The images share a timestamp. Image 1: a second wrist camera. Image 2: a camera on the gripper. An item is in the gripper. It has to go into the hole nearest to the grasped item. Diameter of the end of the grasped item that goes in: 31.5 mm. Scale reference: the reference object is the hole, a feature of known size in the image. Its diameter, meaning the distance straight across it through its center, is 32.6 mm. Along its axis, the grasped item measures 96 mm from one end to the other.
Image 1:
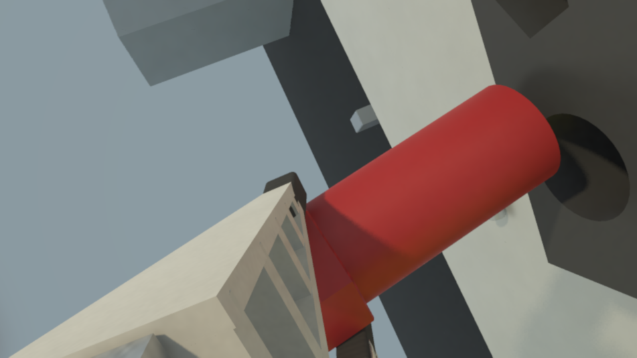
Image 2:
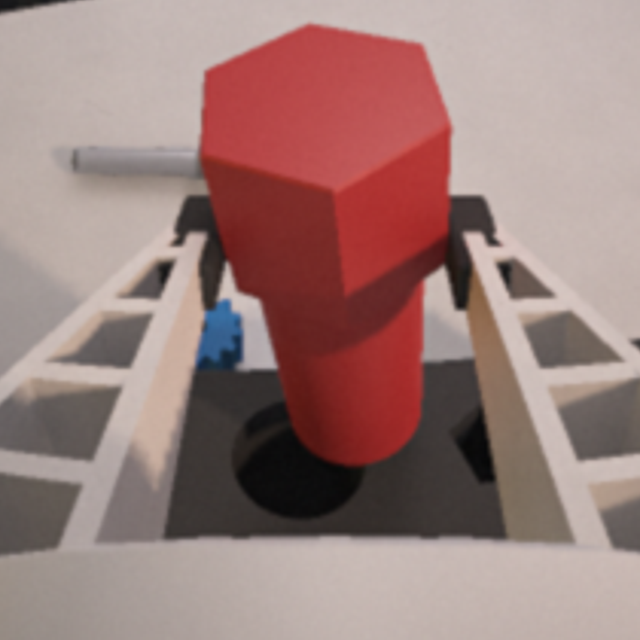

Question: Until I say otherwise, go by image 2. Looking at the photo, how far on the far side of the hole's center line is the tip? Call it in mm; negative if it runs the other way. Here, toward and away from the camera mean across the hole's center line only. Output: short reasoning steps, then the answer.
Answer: Image 2: tip at [355, 406], hole at [299, 457]
Image 1: tip at [516, 132], hole at [576, 168]
Let g be the gap along the axis, d the offset away from image 2's camera, and s the offset to the right in image 2
s ≈ 10.7 mm
In image 2 it looks 14.5 mm out along the axis: 0.39 g + 0.92 d - 0.07 s = 14.5
In image 1 it looks 8.4 mm out along the axis: 0.8 g + 0.46 d - 0.39 s = 8.4
Solving: g = 8.2 mm, d = 13.1 mm
Answer: 13.1

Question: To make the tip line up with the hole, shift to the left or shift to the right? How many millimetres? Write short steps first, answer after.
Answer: Tip at [355, 406], hole at [299, 457]
Gap along the axis ≈ 8.4 mm
Pushed straight in, it lands at [351, 420]
Its miss has a component of 43.8 px to the right
Scale that way ≈ 4.08 px/mm
Offset = 43.8 / 4.08 = 10.7 mm
Answer: 10.7 mm left

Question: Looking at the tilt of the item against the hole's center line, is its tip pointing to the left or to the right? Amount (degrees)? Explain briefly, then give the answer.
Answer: Tip at [355, 406]
50 mm back along its center line: [341, 284]
If it were straight, that would be at [385, 287]
The difference has a component of 44.6 px to the left
At about 5.29 px/mm, that's 44.6 / 5.29 = 8.4 mm
Its back end leans asin(8.4 / 50) = 10° that way, so its tip points to the right
Answer: 10° right
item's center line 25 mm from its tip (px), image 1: [446, 178]
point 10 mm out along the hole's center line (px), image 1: [547, 182]
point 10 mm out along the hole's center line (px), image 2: [301, 441]
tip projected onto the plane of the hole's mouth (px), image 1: [539, 121]
